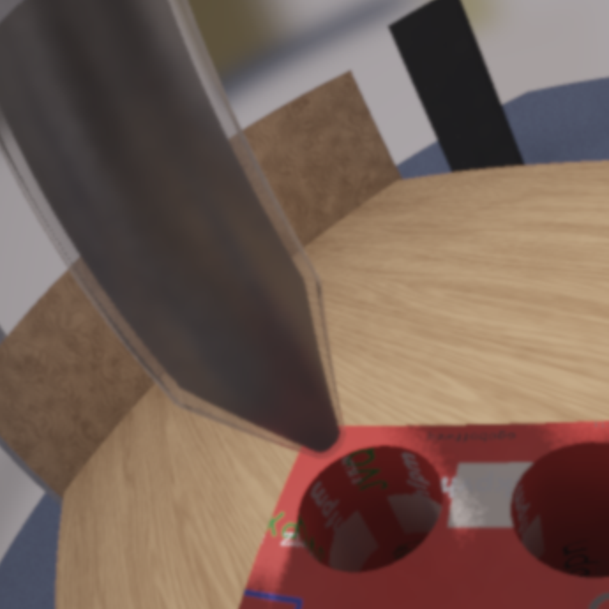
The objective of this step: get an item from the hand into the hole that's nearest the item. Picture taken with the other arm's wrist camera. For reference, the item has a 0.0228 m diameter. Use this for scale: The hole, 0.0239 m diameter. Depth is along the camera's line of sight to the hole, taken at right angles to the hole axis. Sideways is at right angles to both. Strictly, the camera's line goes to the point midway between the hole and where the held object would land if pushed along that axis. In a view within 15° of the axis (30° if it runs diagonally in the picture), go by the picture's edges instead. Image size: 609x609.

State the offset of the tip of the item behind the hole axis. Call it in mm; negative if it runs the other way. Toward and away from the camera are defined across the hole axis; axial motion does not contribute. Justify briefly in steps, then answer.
Tip at (329, 442), hole at (367, 503)
Gap along the axis ≈ 11.4 mm
Pushed straight in, it lands at (355, 493)
Its miss has a component of 13.8 px away from the viewer
Scale that way ≈ 4.84 px/mm
Offset = 13.8 / 4.84 = 2.9 mm
Final answer: 2.9

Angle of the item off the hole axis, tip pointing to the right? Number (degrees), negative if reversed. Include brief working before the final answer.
Tip at (329, 442)
50 mm back along its center line: (109, 110)
If it were straight, that would be at (205, 58)
The difference has a component of 108.2 px to the left
At about 9.95 px/mm, that's 108.2 / 9.95 = 10.9 mm
Its rear end leans asin(10.9 / 50) = 13° that way, so its tip points to the right
Final answer: 13
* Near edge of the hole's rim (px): (399, 560)
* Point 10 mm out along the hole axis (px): (344, 458)
